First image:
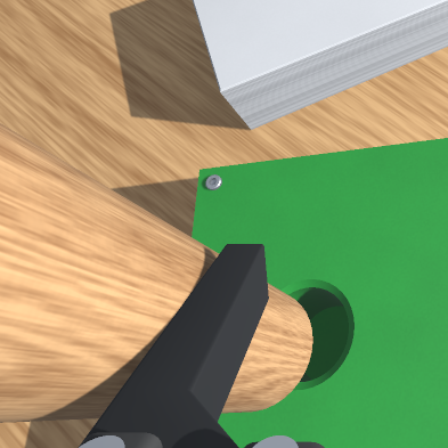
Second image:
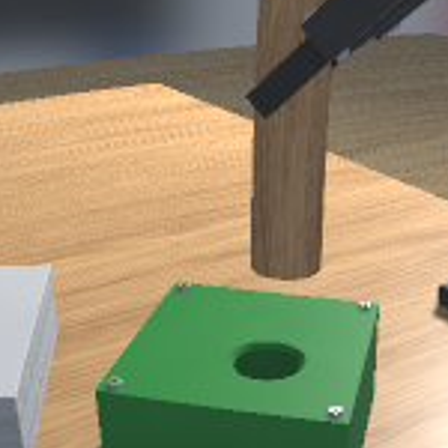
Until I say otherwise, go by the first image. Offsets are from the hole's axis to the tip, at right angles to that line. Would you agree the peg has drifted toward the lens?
Yes

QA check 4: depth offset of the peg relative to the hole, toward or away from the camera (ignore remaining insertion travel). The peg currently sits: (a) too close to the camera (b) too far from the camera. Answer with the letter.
a

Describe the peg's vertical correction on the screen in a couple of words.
Move it up
